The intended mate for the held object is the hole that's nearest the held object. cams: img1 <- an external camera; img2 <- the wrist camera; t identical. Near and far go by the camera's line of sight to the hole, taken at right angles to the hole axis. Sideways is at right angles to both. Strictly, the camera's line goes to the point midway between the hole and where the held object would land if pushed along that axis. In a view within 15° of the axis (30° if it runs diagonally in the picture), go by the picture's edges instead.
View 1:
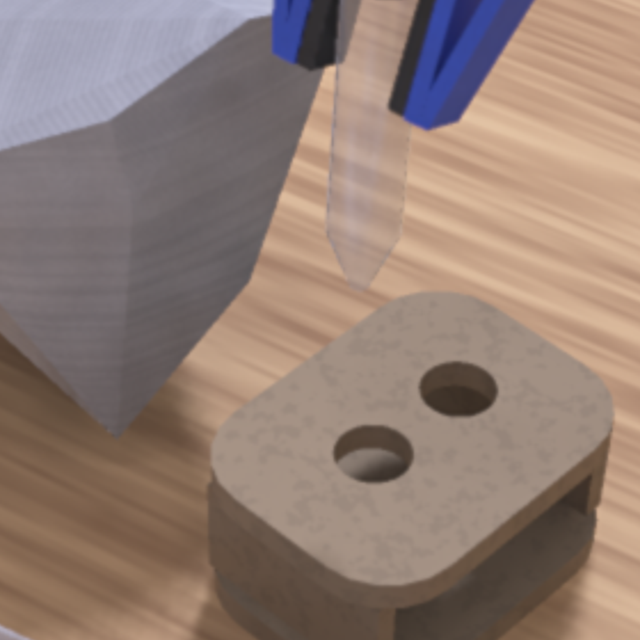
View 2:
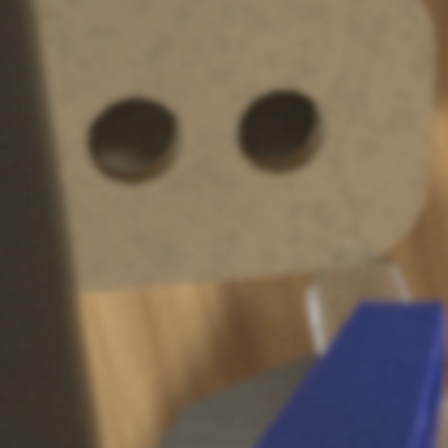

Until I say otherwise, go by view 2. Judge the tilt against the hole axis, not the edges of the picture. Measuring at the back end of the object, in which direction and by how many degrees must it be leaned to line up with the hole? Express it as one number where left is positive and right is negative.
-7°
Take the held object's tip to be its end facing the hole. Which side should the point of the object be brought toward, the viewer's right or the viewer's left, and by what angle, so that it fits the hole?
The viewer's left, 7°
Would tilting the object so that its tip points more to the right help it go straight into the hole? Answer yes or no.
no
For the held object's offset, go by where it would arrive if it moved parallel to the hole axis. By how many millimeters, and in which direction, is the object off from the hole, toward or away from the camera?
3.0 mm away from the camera
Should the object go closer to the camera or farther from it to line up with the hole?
Closer
